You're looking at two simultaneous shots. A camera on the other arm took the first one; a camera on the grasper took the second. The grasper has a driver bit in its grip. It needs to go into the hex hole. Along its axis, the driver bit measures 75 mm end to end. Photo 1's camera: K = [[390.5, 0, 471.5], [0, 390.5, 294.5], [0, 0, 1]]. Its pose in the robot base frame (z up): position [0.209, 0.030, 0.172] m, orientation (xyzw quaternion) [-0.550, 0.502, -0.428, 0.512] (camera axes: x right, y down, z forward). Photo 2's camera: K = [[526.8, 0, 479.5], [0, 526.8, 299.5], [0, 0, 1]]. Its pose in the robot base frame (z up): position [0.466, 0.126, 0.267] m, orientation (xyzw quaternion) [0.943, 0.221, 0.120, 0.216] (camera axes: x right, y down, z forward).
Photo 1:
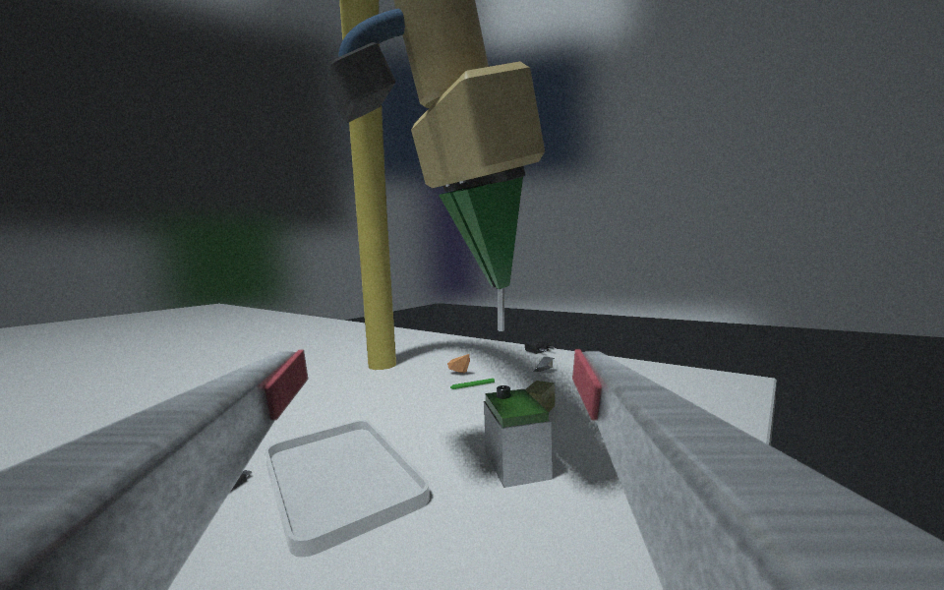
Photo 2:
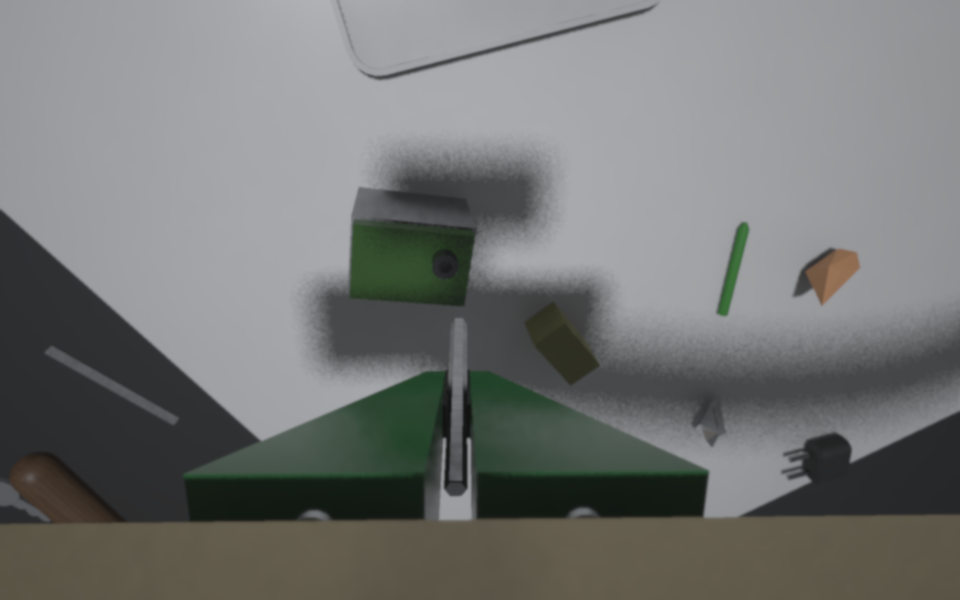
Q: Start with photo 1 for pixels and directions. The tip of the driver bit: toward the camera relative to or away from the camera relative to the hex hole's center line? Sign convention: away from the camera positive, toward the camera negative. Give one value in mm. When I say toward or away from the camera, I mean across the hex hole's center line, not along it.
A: 1.3
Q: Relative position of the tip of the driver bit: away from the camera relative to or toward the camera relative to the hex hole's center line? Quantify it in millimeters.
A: Away, 1.3 mm
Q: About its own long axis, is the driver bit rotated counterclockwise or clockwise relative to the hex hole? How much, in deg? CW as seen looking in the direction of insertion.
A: Counterclockwise, 8 degrees
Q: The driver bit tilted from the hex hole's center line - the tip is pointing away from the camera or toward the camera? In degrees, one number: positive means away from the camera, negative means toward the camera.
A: 6
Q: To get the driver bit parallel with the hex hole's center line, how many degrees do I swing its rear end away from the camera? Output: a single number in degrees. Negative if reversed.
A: 6
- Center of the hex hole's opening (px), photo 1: (503, 387)
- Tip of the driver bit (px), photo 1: (501, 330)
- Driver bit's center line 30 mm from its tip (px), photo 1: (501, 294)
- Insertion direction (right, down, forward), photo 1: [0.04, 0.99, 0.11]
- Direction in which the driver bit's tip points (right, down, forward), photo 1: [0.02, 0.98, 0.21]
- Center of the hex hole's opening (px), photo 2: (445, 268)
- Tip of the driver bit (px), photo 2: (458, 324)
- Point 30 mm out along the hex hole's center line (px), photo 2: (451, 300)
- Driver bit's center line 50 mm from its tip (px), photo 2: (457, 416)
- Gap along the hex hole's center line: 47.4 mm
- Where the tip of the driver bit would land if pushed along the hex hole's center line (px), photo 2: (448, 269)
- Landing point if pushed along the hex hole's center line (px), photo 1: (503, 386)
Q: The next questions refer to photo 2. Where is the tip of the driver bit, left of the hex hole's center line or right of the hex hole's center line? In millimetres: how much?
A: Right, 1.1 mm
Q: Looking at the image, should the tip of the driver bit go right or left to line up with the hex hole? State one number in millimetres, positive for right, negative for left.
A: -1.1
